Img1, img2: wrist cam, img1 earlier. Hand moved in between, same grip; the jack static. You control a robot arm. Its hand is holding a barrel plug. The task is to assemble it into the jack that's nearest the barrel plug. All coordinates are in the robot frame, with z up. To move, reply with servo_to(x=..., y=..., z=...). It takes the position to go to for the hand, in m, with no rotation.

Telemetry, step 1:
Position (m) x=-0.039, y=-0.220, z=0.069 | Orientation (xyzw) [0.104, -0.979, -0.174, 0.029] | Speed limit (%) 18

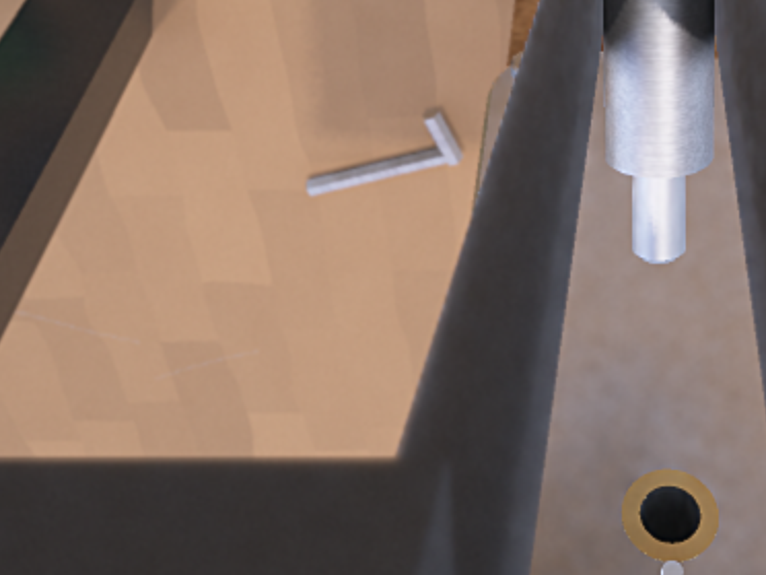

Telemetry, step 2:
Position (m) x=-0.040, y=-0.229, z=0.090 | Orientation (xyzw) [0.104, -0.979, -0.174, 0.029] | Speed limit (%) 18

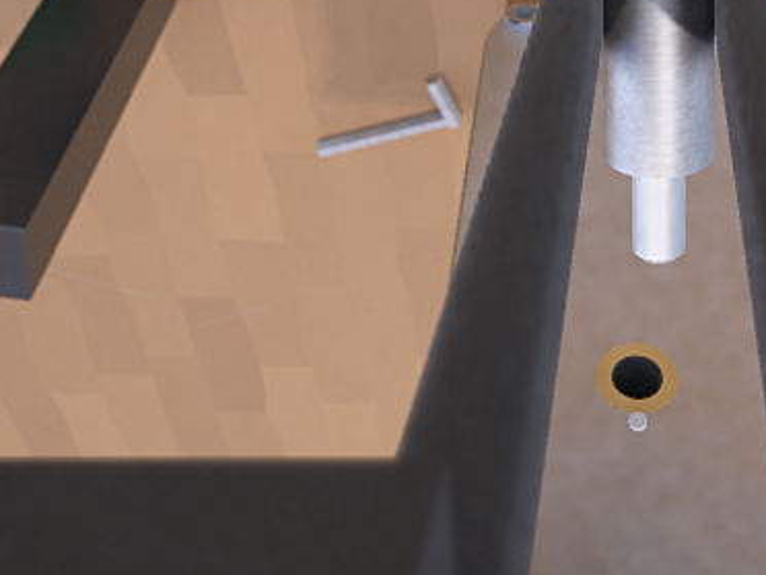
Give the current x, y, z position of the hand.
x=-0.040, y=-0.229, z=0.090
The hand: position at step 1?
x=-0.039, y=-0.220, z=0.069
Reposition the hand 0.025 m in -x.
servo_to(x=-0.065, y=-0.229, z=0.090)
